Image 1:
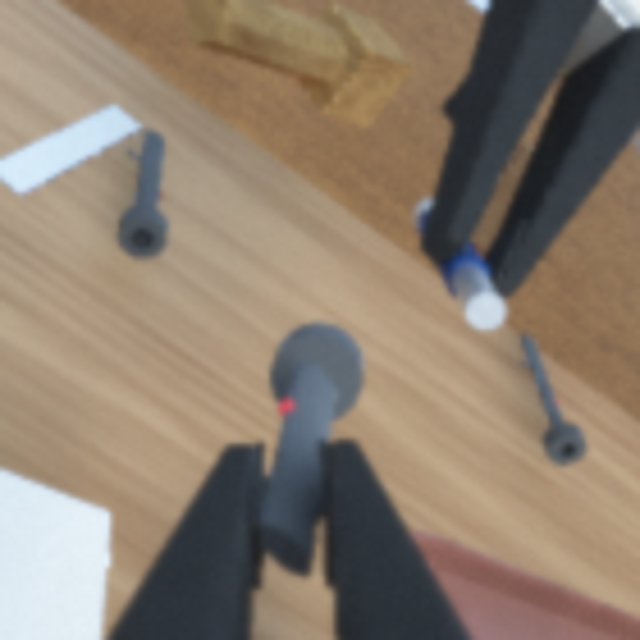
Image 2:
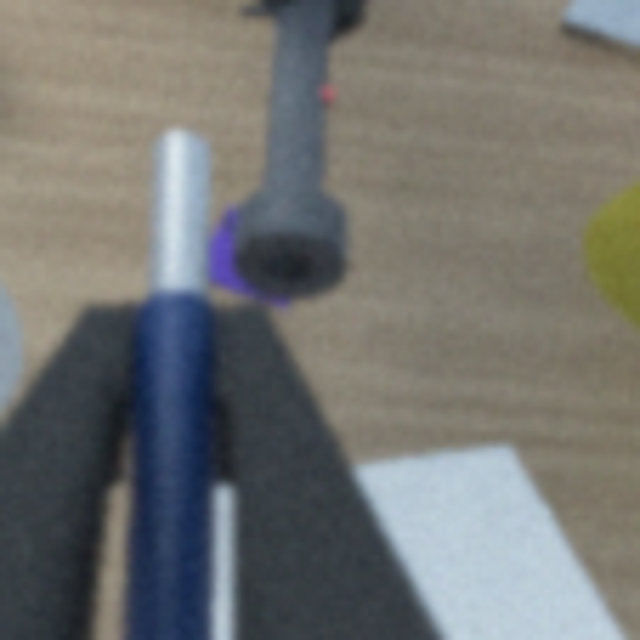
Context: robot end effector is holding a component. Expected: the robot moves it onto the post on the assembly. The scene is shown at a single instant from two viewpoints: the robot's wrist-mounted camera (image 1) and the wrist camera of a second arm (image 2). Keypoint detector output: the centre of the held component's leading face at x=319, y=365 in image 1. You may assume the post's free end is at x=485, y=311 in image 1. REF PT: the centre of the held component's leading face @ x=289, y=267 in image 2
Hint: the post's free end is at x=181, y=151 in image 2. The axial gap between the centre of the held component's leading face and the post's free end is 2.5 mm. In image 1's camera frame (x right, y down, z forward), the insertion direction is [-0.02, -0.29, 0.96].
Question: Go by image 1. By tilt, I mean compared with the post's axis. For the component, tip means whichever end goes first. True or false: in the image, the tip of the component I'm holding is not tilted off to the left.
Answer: True

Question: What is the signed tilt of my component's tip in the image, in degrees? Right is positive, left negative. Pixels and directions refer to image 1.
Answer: 3°

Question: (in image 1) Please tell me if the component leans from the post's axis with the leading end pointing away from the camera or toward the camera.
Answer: Away

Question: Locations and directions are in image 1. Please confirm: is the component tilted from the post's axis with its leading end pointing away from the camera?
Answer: Yes

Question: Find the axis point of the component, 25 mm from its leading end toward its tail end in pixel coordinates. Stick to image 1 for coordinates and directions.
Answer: x=311, y=408

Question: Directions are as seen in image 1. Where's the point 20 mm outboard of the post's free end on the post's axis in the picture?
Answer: x=504, y=343

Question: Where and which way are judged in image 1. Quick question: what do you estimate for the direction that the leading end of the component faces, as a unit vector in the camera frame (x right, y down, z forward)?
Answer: [0.05, -0.25, 0.97]

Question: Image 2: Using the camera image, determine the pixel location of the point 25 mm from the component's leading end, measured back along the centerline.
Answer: x=296, y=140

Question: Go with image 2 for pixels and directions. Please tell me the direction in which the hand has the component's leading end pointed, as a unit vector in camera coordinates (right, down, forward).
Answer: [-0.08, 0.75, -0.66]

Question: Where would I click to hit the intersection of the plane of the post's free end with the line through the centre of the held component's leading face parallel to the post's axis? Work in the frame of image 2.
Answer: x=289, y=281

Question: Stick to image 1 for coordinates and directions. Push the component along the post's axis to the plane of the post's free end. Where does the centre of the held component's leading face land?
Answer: x=318, y=361

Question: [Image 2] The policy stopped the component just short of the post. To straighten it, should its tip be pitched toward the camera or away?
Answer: Its tip should be pitched away from the camera.

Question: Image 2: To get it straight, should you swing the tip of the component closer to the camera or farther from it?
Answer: farther
